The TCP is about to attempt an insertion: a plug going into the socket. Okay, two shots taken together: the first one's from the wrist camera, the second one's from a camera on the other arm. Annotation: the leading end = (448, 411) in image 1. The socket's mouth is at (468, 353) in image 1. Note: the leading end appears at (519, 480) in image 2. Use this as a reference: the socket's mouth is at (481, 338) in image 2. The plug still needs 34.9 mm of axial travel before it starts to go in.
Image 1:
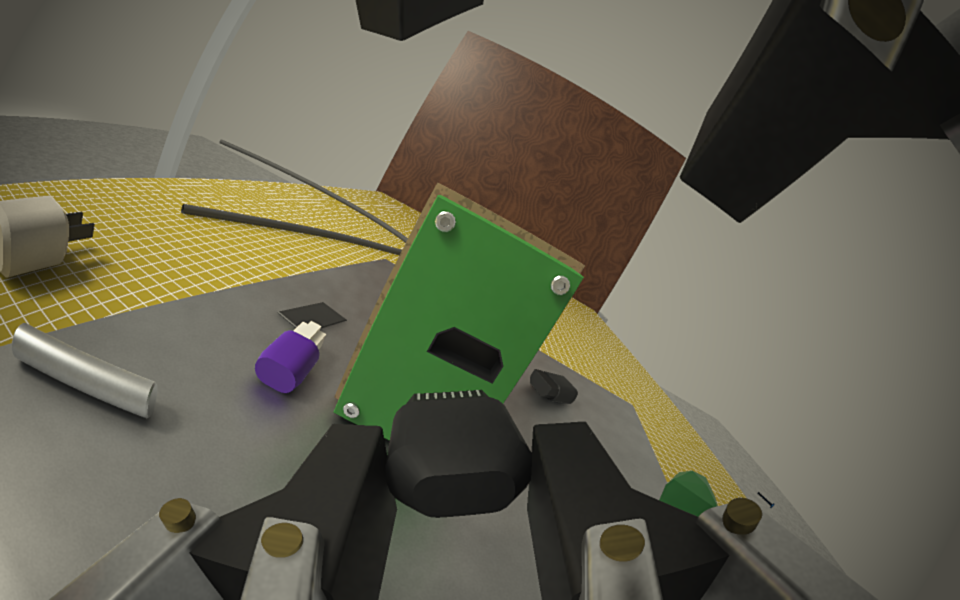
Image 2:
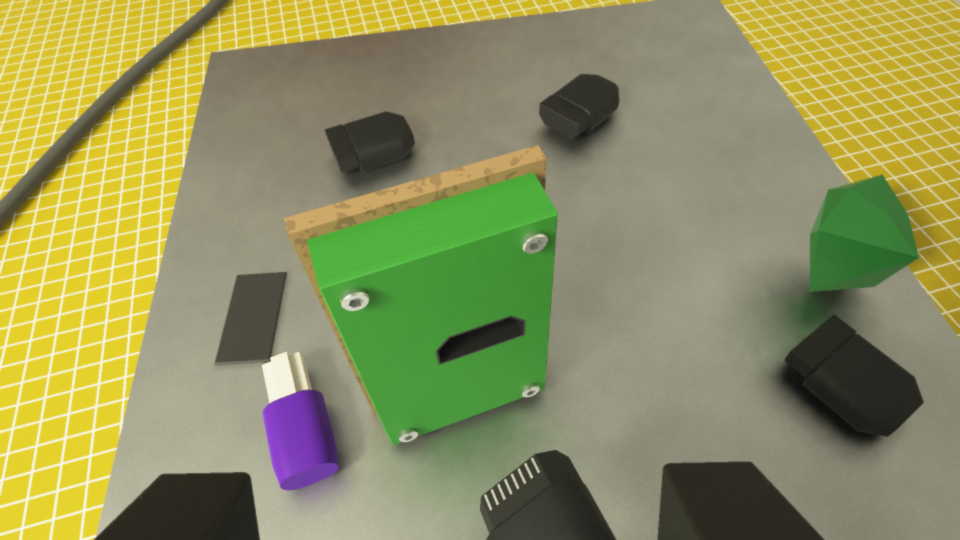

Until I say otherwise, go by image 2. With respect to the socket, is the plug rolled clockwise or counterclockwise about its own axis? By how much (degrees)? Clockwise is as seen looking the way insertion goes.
30° counterclockwise

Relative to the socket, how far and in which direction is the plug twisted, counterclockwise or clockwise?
It's twisted 30° counterclockwise.

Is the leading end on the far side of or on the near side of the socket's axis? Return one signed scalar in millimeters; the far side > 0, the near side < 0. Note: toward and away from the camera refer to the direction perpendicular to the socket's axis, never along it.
0.4

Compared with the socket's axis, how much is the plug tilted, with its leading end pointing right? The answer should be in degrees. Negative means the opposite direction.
-3

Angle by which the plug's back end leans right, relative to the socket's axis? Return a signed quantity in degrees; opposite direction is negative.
3

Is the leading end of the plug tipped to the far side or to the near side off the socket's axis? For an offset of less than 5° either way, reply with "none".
Far side

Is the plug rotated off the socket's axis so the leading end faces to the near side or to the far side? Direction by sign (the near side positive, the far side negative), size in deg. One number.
-11
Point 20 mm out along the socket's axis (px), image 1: (468, 384)
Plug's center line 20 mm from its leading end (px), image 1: (456, 454)
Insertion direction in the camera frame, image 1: [-0.01, -0.28, 0.96]
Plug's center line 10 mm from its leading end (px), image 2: (539, 522)
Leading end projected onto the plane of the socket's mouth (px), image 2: (465, 345)
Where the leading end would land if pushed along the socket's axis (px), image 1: (455, 350)

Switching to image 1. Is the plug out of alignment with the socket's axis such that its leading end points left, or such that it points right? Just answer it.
Left

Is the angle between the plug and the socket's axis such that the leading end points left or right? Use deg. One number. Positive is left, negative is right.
6
